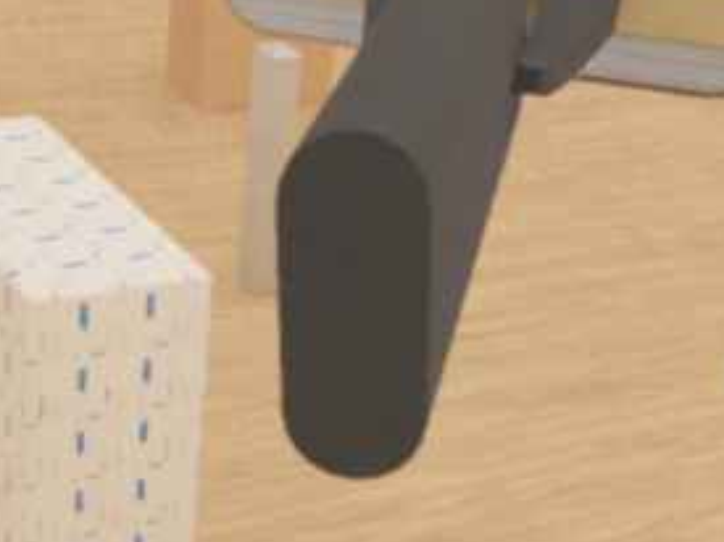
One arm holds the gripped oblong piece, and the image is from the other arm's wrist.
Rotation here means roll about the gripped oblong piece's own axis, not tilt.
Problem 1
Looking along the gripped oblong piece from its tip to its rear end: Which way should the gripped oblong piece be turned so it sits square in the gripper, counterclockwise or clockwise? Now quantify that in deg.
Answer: clockwise, 7°
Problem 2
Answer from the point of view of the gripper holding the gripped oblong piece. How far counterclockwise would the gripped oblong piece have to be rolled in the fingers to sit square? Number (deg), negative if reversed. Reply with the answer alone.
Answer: 7
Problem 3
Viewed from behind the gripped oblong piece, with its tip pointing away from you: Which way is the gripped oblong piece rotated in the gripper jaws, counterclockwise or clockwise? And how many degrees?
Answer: clockwise, 7°
